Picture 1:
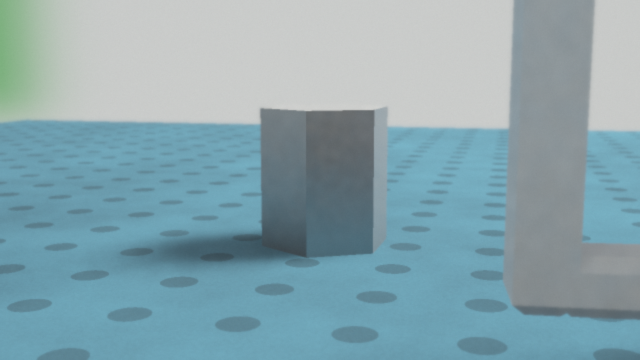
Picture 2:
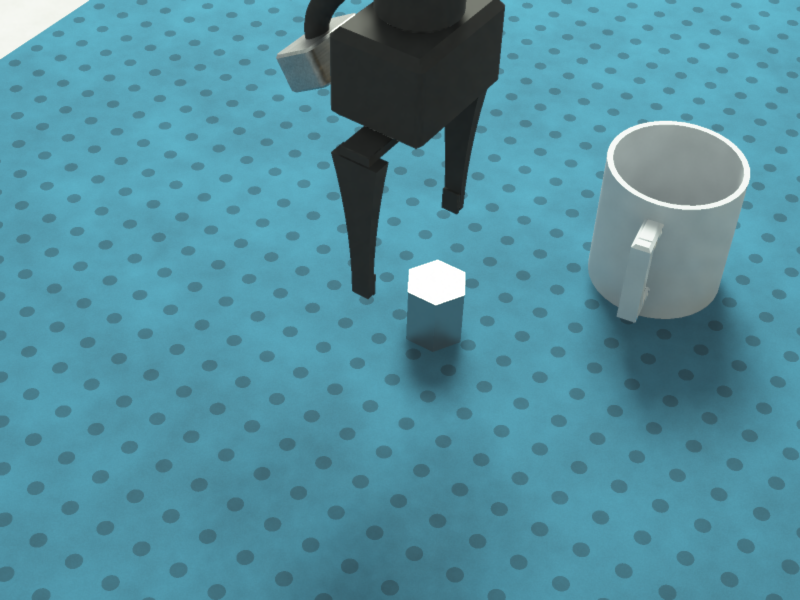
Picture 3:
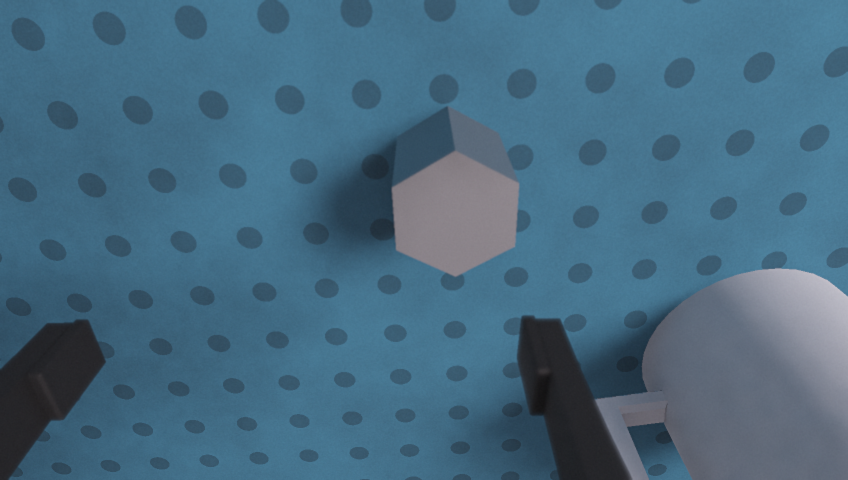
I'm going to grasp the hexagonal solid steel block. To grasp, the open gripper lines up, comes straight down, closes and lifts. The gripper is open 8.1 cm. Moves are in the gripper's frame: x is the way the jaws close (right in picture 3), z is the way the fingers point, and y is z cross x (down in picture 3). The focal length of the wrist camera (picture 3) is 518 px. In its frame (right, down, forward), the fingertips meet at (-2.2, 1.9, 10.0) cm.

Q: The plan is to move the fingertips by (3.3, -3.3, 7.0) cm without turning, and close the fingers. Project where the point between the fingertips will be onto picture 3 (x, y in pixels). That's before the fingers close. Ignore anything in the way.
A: (461, 78)

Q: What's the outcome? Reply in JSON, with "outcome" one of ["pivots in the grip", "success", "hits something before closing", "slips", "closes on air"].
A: {"outcome": "closes on air"}
